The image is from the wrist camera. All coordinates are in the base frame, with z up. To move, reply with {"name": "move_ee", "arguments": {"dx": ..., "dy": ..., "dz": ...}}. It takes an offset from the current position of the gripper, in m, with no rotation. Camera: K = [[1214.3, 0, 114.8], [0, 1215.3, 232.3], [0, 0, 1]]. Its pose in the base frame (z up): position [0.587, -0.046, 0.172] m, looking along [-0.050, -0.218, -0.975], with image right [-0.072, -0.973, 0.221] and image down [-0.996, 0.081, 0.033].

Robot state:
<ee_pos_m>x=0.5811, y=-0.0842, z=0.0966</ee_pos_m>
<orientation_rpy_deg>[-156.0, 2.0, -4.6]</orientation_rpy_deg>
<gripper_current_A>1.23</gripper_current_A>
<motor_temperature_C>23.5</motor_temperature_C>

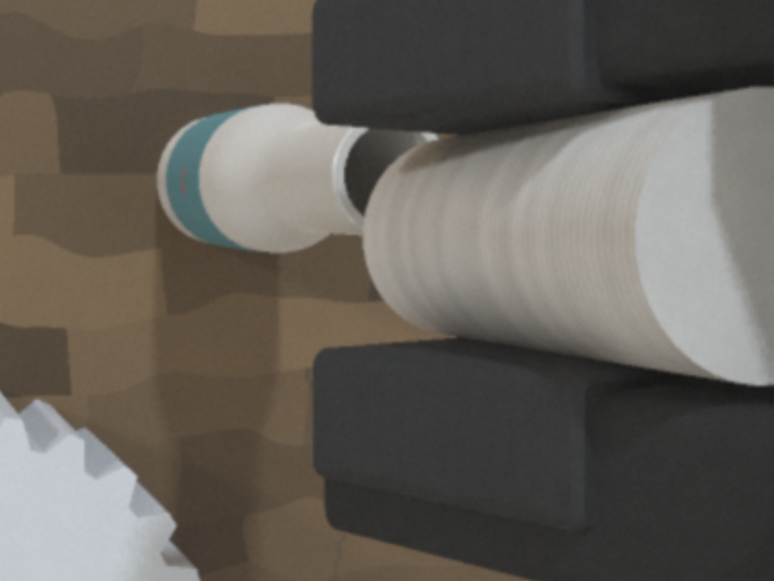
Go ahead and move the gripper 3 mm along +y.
{"name": "move_ee", "arguments": {"dx": 0.0000, "dy": 0.0030, "dz": 0.0000}}
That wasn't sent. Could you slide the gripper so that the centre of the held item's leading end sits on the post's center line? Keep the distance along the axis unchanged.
{"name": "move_ee", "arguments": {"dx": 0.0044, "dy": -0.0012, "dz": 0.0000}}
